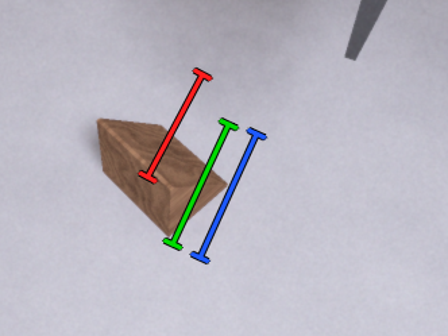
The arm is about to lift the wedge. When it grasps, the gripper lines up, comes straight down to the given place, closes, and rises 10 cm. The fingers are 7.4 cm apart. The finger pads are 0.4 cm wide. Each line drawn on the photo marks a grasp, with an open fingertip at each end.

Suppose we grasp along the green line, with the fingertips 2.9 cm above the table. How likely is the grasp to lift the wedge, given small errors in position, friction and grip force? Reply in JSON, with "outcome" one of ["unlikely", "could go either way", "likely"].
{"outcome": "unlikely"}
